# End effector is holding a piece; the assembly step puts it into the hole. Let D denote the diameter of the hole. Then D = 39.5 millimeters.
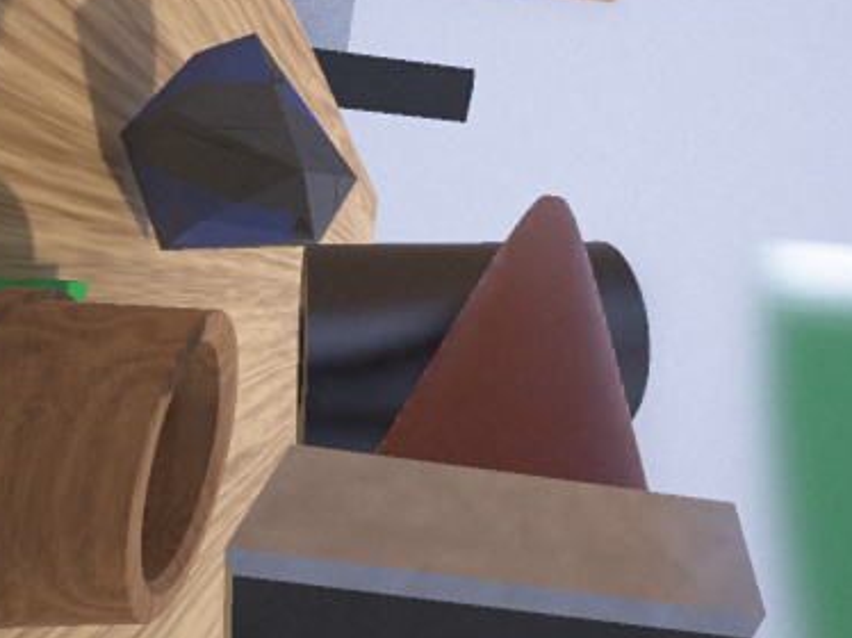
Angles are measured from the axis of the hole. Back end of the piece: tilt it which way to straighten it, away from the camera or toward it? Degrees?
Toward the camera, 11°
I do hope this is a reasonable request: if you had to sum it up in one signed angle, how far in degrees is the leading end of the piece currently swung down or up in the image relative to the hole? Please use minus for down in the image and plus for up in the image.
-8°
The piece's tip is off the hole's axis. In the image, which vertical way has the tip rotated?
Down
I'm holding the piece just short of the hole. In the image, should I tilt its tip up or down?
Up
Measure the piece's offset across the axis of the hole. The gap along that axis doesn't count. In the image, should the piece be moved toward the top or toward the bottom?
Bottom
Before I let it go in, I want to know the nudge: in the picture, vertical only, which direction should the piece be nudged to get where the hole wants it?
Down
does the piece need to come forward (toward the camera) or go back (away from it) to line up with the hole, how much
back, 24 mm
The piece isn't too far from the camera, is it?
No, it isn't.
